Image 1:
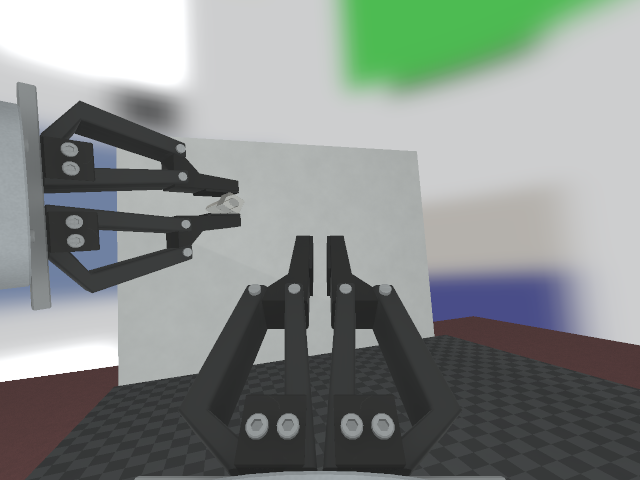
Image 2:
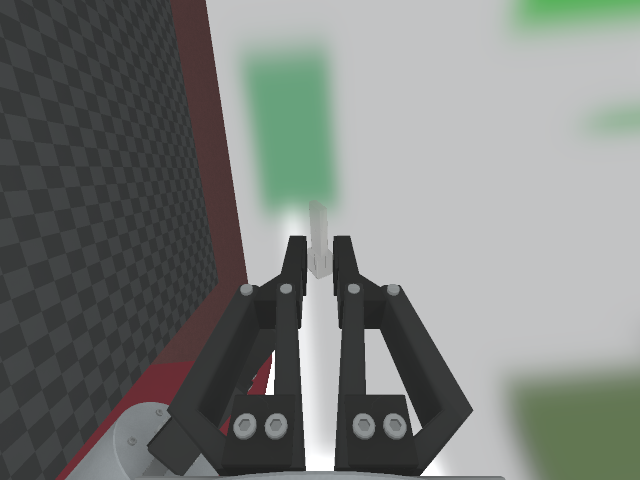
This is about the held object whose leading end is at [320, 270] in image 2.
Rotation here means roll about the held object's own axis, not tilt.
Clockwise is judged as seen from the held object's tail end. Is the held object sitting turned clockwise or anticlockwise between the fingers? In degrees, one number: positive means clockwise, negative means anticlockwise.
-30
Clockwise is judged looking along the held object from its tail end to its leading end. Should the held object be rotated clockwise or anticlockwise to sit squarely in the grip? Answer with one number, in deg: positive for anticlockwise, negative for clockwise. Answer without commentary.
-30
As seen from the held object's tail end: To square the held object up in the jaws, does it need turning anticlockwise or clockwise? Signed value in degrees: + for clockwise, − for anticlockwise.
+30
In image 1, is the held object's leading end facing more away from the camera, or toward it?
Toward
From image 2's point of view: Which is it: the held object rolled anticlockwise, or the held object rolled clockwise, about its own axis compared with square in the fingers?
Anticlockwise
